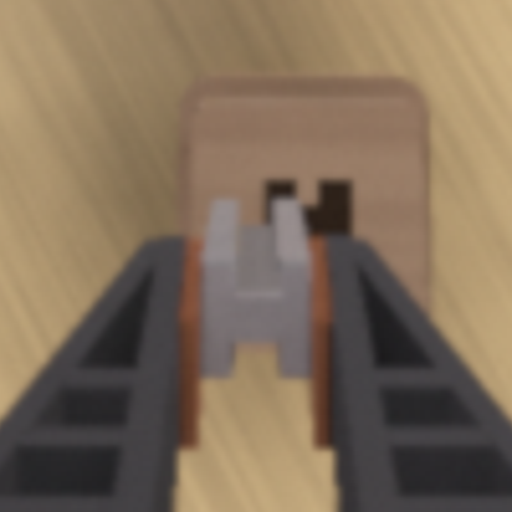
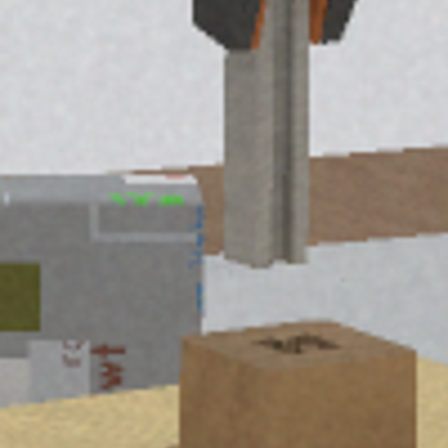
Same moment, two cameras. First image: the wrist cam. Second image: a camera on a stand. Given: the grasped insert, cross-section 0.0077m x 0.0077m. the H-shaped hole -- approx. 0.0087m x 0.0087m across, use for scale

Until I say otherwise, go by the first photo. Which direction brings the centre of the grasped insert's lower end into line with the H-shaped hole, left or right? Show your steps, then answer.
Tip at (256, 243), H-shaped hole at (308, 226)
Gap along the axis ≈ 11.2 mm
Pushed straight in, it lands at (256, 227)
Its miss has a component of 52.3 px left
Scale that way ≈ 10.31 px/mm
Offset = 52.3 / 10.31 = 5.1 mm
Answer: right
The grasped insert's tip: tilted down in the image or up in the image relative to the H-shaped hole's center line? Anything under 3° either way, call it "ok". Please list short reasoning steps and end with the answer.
Tip at (256, 243)
30 mm back along its center line: (256, 297)
If it were straight, that would be at (256, 297)
The difference has a component of 0.0 px up in the image
At about 14.39 px/mm, that's 0.0 / 14.39 = 0.0 mm
Its back end leans asin(0.0 / 30) = 0° that way
Answer: ok
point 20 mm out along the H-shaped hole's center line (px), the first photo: (314, 255)
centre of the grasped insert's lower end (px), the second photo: (265, 261)
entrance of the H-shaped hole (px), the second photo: (298, 344)
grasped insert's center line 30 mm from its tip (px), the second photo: (267, 25)
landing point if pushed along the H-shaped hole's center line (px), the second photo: (264, 348)
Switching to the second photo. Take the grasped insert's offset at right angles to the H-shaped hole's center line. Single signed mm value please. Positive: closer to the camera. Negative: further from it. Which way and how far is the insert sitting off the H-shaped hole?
2.8
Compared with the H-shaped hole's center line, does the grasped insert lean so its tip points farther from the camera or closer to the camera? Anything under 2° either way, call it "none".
none
